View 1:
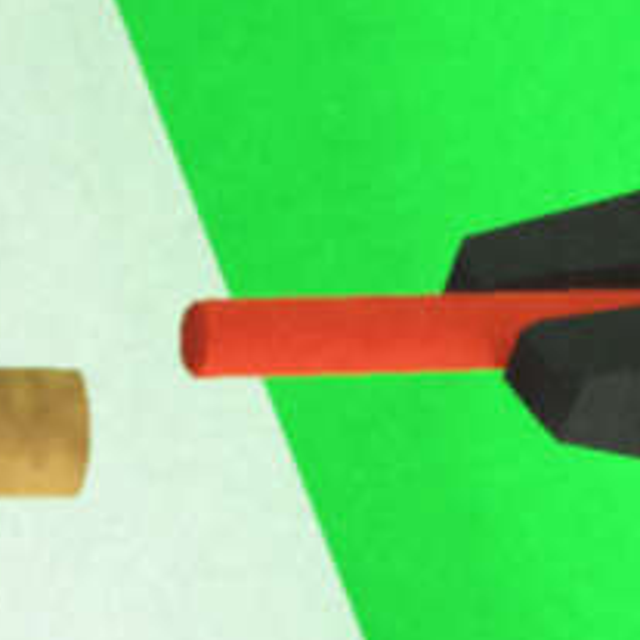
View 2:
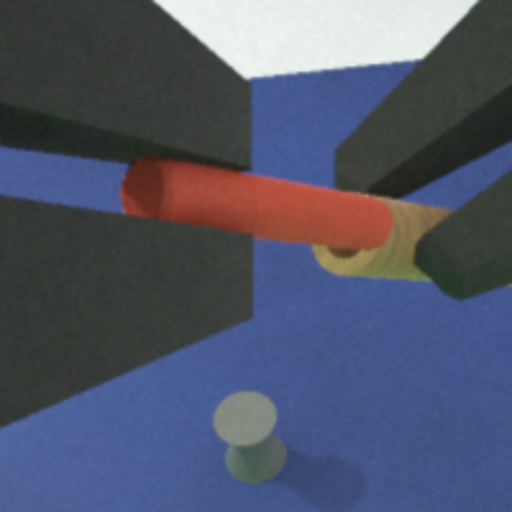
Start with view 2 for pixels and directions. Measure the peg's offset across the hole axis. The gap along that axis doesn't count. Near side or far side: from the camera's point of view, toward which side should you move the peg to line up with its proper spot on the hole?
Far side
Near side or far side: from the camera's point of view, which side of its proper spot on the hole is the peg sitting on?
Near side
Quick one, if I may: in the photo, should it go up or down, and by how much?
Down, 1.4 mm
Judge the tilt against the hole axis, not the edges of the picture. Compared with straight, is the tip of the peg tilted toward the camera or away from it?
The tip is tilted 3° away from the camera.
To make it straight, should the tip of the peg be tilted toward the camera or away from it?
The tip should be tilted 3° toward the camera.
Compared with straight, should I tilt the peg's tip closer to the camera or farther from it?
Closer to the camera.
